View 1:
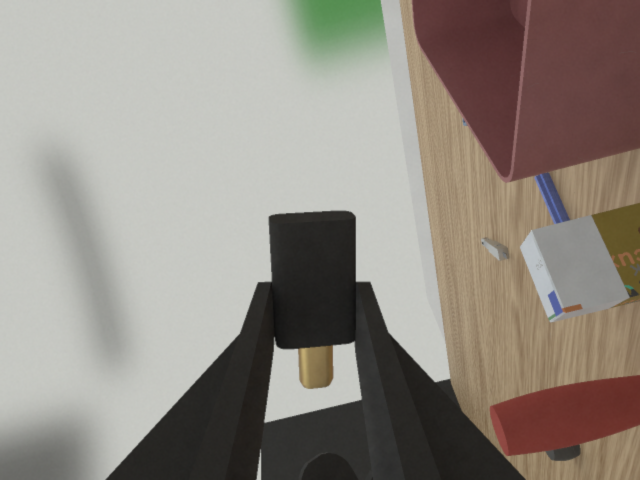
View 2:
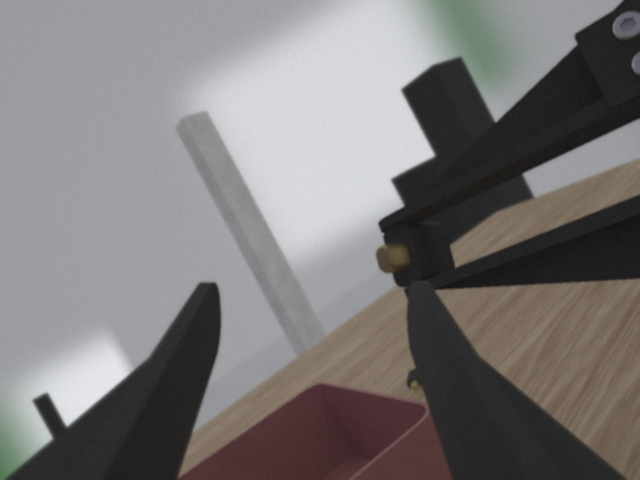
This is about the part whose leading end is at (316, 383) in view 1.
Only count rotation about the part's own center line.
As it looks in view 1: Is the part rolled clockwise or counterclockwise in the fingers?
Counterclockwise

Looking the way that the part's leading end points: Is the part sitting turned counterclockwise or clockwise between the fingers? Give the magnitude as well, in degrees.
8° counterclockwise
